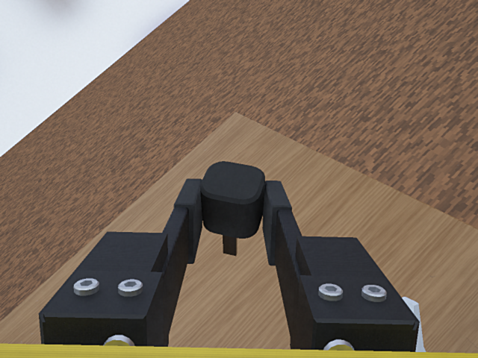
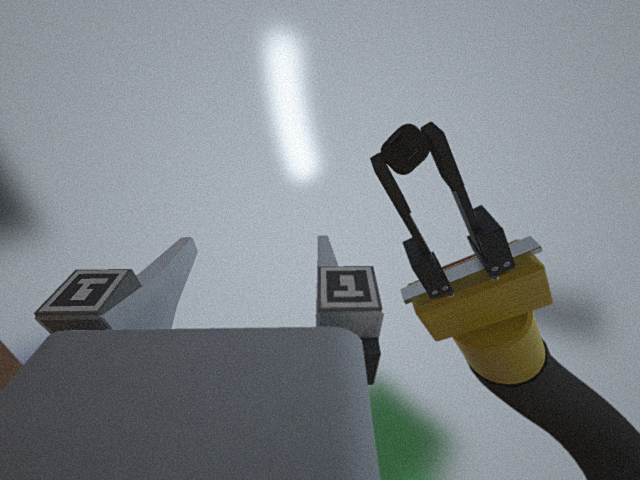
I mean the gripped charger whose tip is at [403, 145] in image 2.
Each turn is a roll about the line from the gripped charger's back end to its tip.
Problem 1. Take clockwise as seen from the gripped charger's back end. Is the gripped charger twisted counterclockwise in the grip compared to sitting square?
No
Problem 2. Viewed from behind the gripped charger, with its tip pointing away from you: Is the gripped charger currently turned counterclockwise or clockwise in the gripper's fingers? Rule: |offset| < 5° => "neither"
Clockwise
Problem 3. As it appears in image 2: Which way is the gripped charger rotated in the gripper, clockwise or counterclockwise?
Counterclockwise
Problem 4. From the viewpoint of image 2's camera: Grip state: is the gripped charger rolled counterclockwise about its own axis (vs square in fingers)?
Yes
